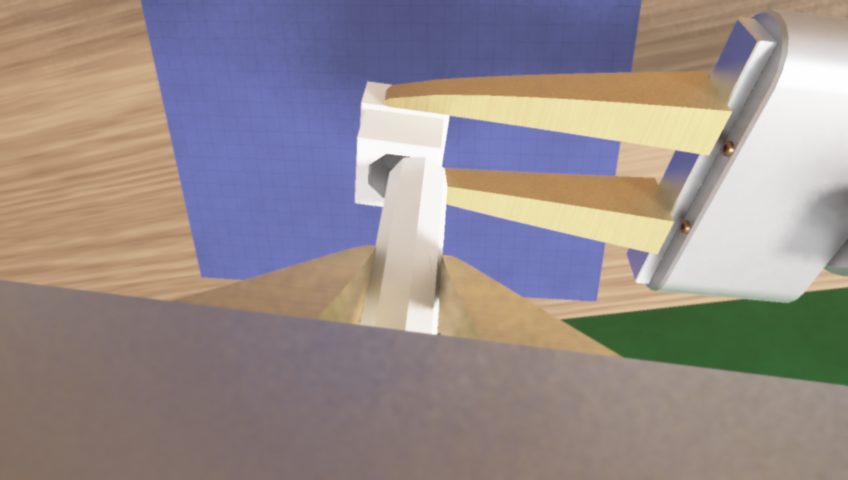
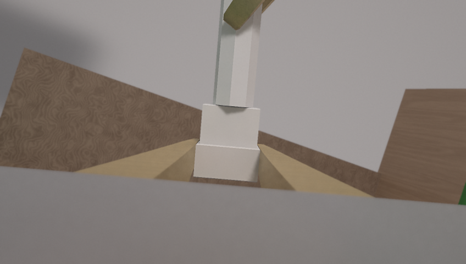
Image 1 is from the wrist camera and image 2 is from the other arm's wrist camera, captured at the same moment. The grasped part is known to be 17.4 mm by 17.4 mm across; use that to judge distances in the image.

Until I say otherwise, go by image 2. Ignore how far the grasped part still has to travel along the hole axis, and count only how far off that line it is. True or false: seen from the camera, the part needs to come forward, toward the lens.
False
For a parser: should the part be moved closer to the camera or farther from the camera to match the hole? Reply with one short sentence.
It should be moved farther from the camera.
